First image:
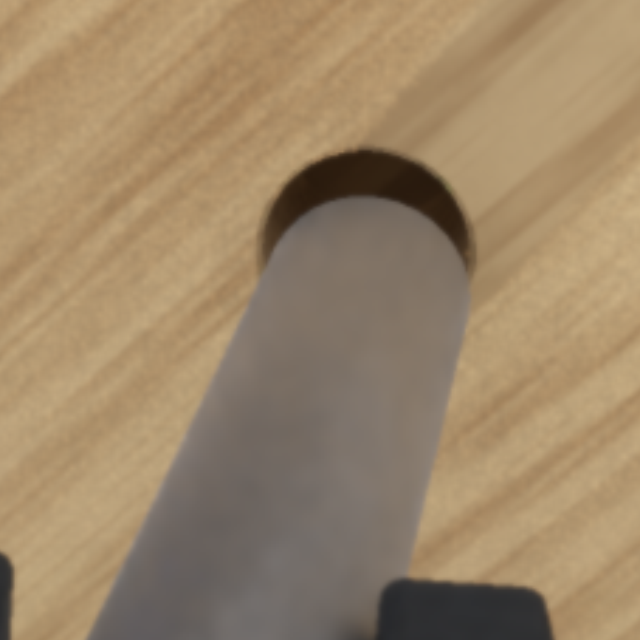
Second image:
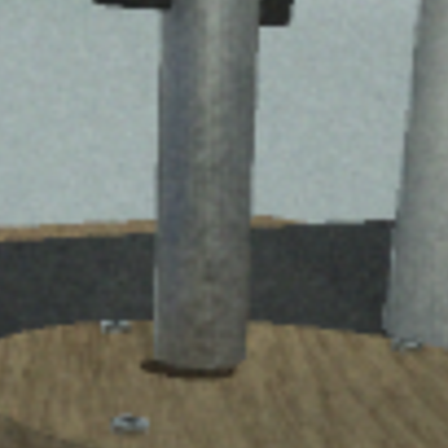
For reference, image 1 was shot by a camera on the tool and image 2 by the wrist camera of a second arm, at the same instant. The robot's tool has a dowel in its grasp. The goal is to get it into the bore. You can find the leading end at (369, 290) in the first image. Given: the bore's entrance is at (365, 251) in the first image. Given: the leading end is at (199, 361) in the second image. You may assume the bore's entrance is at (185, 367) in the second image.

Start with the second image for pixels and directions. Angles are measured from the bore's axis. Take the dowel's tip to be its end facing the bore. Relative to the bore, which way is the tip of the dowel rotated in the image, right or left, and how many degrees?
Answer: Right, 3 degrees

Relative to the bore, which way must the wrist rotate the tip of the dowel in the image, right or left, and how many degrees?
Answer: Left, 3 degrees

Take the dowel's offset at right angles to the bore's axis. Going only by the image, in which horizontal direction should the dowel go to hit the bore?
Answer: Leftward

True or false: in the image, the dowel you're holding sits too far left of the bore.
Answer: False

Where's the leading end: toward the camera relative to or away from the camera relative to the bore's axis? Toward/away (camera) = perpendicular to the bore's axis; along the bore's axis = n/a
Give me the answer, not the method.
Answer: Toward

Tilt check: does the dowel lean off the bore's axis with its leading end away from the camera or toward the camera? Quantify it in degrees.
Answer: Away, 4°

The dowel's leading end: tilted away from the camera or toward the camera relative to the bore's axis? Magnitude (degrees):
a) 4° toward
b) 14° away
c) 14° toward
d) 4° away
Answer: d

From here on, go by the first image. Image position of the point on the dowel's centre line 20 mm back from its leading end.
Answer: (324, 415)

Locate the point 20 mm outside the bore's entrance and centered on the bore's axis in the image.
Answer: (352, 373)

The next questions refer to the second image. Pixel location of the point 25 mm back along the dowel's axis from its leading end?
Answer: (204, 190)

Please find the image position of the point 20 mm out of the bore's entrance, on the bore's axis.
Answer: (197, 231)

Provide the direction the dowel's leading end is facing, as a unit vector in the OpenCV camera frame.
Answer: [0.03, 0.96, 0.28]

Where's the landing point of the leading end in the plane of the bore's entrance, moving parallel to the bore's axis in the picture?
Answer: (198, 370)

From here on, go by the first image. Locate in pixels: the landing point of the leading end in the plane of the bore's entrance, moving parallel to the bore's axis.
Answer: (369, 282)
